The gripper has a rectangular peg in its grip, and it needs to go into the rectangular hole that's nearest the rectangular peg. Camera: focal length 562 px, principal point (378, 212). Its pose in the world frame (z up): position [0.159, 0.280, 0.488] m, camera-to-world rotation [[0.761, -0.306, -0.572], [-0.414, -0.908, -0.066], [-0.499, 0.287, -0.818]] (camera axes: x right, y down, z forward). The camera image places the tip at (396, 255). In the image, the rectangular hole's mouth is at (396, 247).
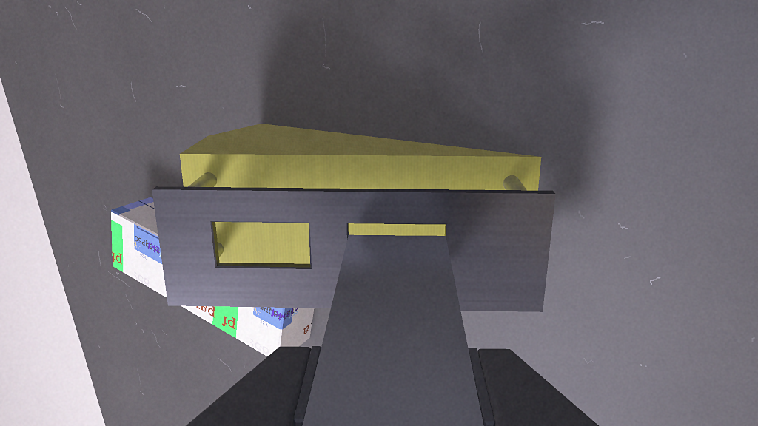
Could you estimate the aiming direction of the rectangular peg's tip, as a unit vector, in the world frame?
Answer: [-0.41, 0.22, -0.88]

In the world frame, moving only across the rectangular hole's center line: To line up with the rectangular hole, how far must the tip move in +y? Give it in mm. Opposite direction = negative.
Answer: 1

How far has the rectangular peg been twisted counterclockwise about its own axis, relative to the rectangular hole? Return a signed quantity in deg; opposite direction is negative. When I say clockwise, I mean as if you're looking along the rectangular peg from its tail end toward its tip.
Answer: 0

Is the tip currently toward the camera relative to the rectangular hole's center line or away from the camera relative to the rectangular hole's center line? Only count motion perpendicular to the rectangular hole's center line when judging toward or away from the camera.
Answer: Away

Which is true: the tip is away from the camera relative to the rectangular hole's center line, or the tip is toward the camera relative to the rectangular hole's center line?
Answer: Away

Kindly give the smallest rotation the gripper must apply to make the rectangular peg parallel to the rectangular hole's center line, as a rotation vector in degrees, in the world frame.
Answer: [0, 0, 0]

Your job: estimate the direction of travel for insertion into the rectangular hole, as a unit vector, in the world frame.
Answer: [-0.41, 0.23, -0.88]

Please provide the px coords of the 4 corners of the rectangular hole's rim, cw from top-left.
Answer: (348, 223), (446, 225), (444, 269), (349, 268)

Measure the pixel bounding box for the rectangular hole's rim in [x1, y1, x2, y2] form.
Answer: [348, 223, 446, 269]

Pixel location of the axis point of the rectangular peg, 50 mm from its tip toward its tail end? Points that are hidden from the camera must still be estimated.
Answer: (394, 366)

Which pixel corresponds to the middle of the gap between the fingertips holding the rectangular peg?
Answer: (393, 382)

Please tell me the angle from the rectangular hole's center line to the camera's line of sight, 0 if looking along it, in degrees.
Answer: 23 degrees

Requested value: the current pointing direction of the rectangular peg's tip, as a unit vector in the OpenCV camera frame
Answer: [0.04, -0.33, 0.94]

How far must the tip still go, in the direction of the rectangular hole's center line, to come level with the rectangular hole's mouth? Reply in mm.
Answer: 3 mm

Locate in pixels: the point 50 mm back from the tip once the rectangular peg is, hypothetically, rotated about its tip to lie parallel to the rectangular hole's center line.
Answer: (396, 366)

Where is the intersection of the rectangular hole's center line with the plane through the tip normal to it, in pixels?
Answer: (396, 251)

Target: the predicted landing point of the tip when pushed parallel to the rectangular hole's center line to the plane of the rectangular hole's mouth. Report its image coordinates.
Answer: (396, 251)
